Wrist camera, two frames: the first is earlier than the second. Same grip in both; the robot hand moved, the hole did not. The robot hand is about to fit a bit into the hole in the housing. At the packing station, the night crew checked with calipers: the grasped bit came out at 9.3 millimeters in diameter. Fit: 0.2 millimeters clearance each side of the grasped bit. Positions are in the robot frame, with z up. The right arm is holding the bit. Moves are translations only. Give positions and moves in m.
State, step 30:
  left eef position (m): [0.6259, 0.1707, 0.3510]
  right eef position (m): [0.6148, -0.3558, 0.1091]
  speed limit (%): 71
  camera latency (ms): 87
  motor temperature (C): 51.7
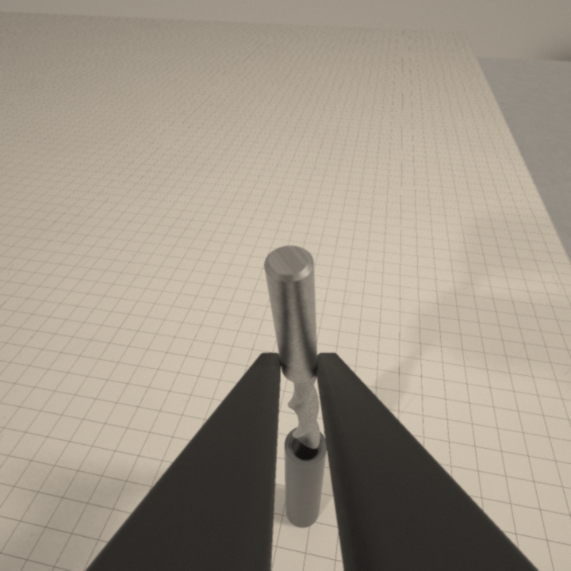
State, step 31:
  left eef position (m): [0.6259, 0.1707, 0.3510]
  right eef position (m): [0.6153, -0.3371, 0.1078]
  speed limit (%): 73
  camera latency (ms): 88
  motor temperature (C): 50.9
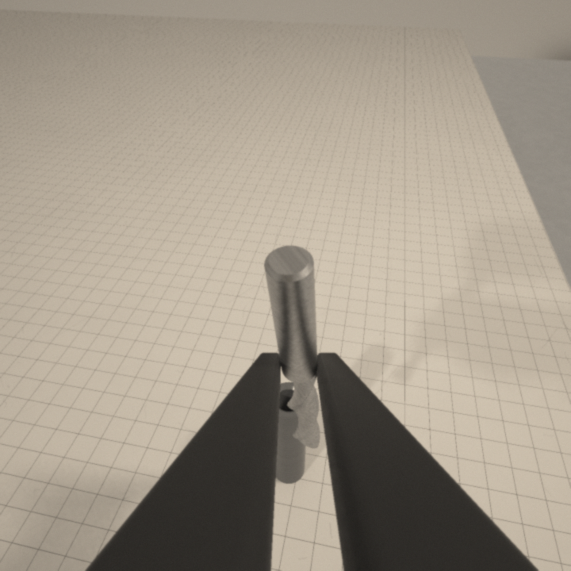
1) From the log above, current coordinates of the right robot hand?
[0.6153, -0.3371, 0.1078]
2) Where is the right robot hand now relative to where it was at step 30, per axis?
[0.0005, 0.0187, -0.0013]
